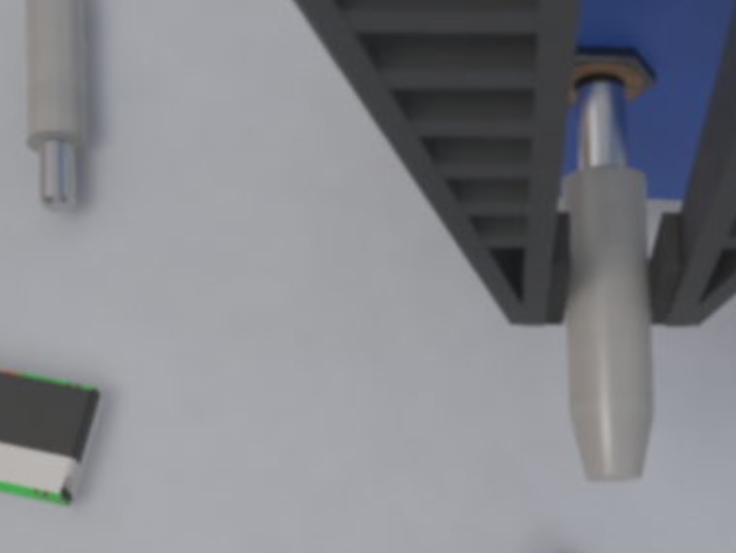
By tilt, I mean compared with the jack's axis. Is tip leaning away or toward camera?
toward
